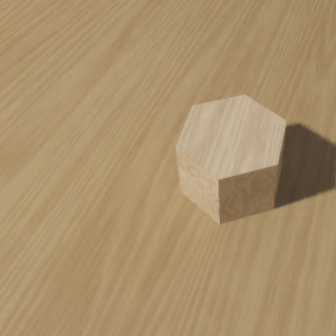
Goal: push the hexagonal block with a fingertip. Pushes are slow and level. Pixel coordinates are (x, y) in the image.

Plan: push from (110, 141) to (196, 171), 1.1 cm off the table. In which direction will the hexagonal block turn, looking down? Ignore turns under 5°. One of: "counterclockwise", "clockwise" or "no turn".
counterclockwise
